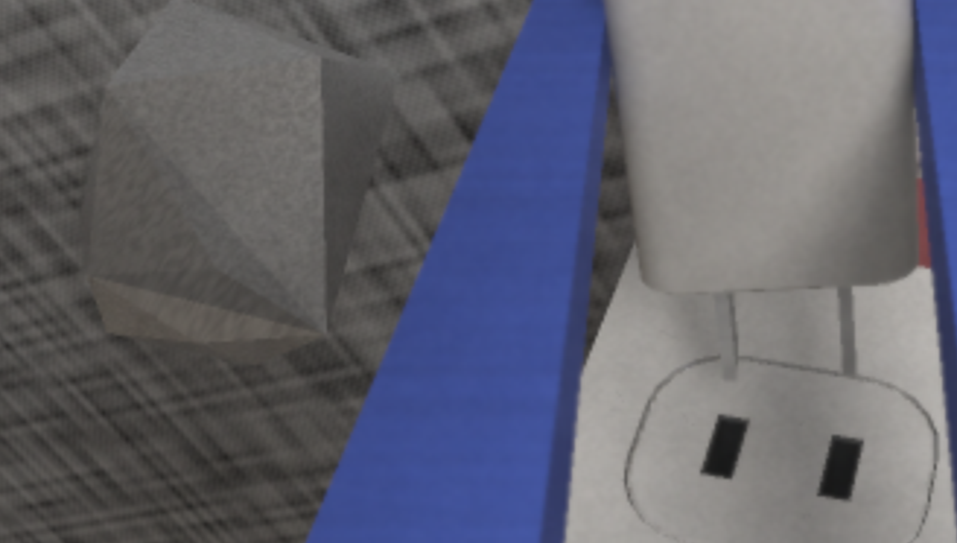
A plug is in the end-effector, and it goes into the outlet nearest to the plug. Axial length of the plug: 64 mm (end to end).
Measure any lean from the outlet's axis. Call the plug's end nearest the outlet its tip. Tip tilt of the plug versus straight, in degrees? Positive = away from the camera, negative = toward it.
-6°
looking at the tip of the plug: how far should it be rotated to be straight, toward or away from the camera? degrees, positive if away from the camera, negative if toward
+6°
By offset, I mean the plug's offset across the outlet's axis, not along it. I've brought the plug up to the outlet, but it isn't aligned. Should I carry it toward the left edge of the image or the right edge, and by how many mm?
The left edge, 0.6 mm
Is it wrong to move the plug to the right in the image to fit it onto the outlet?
Yes
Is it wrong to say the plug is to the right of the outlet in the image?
No
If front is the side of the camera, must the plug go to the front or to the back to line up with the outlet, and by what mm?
To the front, 6.6 mm.
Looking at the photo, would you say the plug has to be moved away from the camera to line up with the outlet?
No
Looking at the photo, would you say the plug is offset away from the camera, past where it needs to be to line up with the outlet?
Yes
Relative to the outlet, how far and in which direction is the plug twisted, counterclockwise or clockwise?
It's twisted 13° counterclockwise.
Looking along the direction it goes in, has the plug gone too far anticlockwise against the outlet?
Yes
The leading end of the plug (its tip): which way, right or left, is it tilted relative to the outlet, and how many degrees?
Right, 4°
